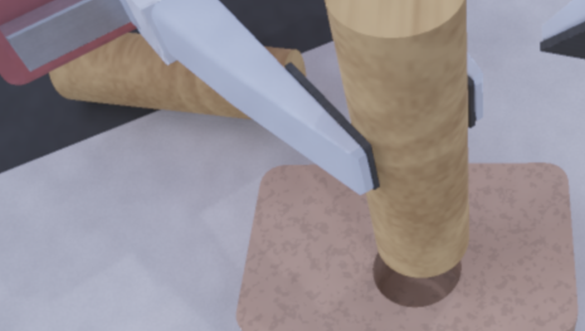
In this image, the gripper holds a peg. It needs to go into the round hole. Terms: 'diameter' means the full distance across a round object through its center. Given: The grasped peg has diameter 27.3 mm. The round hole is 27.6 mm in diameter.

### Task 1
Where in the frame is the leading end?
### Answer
(422, 237)

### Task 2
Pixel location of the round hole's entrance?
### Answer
(417, 267)

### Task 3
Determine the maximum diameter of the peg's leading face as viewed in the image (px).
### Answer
93

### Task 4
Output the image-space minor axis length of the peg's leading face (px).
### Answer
78

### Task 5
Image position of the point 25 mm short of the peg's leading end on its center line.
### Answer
(417, 186)

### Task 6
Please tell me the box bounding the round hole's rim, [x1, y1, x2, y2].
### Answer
[372, 230, 461, 307]

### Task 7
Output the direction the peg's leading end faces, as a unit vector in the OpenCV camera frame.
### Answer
[0.00, 0.51, 0.86]

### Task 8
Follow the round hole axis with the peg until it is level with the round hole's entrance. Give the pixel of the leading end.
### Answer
(426, 262)

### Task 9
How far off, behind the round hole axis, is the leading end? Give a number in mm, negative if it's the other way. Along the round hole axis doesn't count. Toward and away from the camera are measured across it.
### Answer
1

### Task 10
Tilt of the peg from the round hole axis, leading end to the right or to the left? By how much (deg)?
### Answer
1° left

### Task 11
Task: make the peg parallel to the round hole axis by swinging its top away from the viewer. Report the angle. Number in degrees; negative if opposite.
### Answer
0
